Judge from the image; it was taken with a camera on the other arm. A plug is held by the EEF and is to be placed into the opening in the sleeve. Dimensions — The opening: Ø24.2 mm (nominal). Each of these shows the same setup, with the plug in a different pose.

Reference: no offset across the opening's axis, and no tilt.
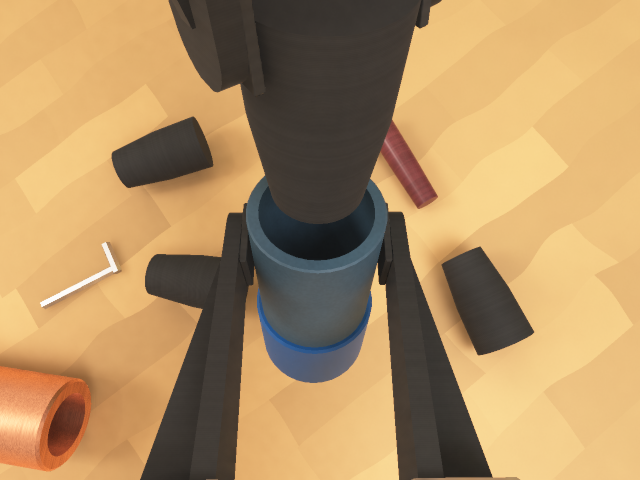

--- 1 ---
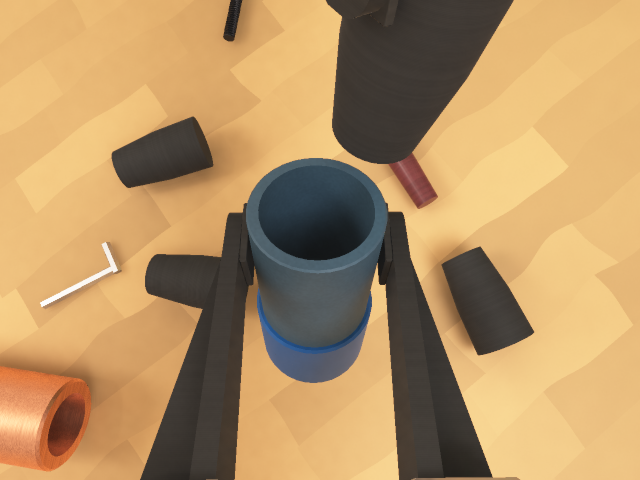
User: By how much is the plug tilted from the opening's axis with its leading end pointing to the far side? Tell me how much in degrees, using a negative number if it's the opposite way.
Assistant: 2
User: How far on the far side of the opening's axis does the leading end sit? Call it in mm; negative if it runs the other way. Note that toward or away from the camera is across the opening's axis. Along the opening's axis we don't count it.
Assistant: 15.1

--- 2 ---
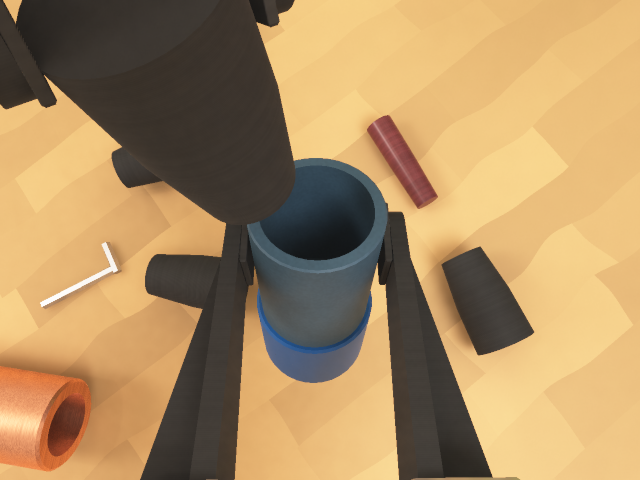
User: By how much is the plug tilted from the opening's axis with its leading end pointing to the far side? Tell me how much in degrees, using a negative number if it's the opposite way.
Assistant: 8
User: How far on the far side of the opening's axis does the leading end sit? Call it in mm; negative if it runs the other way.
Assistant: -1.2

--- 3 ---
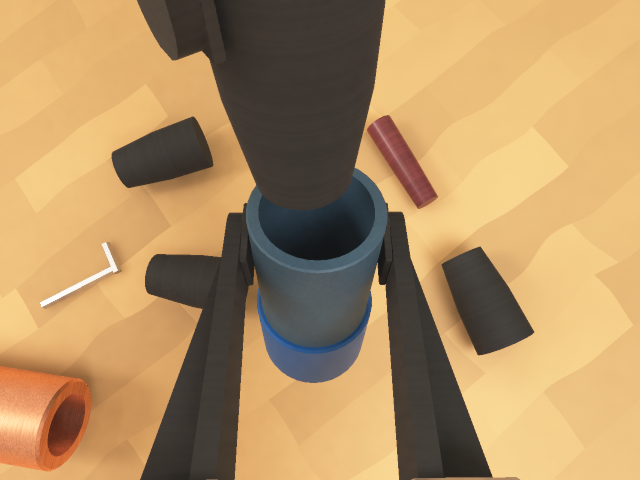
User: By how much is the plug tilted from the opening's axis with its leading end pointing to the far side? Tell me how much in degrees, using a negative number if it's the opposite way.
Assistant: -1
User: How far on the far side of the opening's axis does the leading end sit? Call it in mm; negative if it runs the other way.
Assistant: -0.2

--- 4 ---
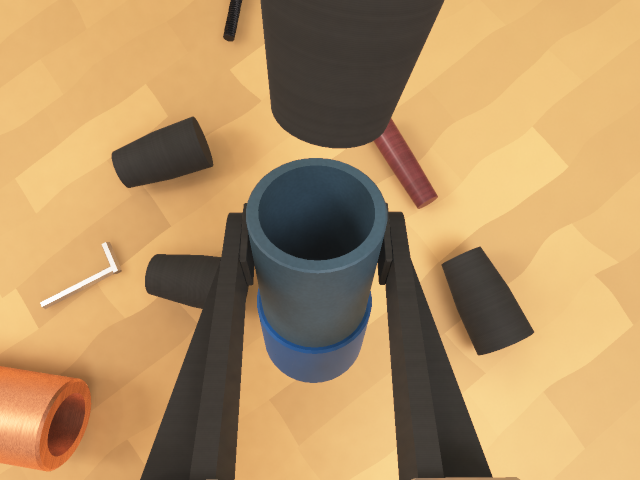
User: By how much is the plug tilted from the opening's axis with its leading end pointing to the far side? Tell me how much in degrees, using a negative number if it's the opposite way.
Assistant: -6
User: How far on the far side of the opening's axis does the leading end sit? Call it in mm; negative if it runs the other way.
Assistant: -2.0

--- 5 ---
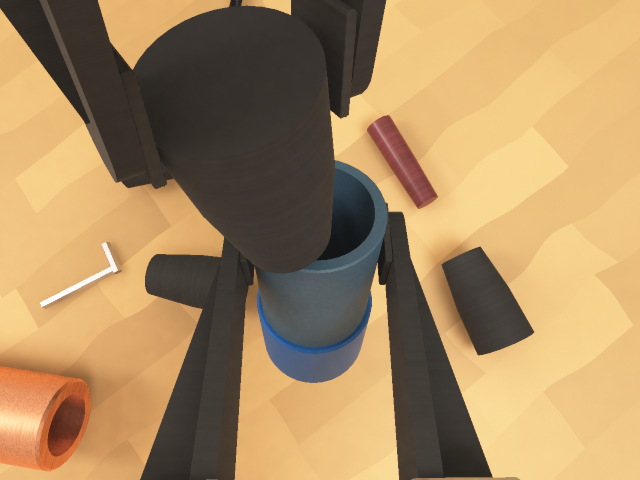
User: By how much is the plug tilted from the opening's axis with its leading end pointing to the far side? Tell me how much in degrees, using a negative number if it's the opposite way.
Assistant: 5
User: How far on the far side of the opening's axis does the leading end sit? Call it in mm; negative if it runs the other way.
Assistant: -6.3

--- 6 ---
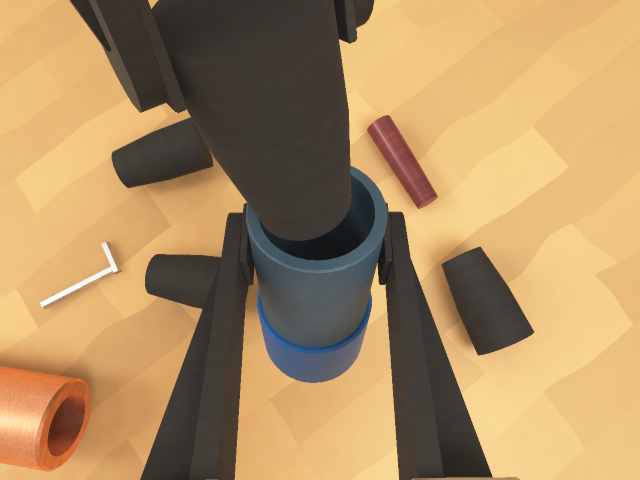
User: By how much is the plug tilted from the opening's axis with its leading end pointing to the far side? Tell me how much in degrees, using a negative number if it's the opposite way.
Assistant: -4
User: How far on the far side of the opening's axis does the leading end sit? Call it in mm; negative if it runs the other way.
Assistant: -2.3

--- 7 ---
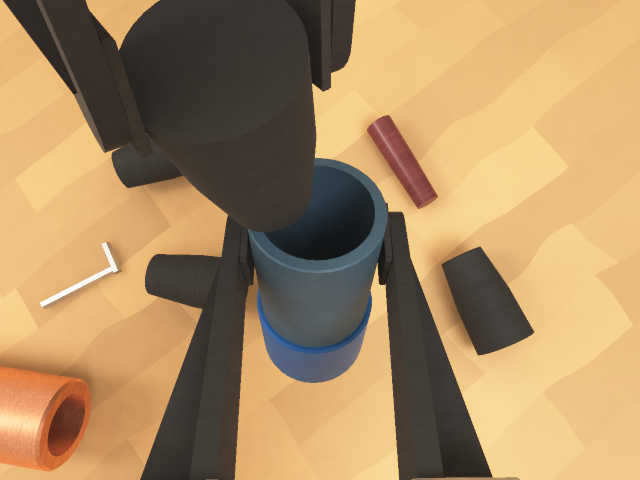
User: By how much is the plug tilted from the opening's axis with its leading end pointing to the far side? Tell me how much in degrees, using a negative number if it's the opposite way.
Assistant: 14
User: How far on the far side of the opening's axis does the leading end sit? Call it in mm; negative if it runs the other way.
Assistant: 3.6
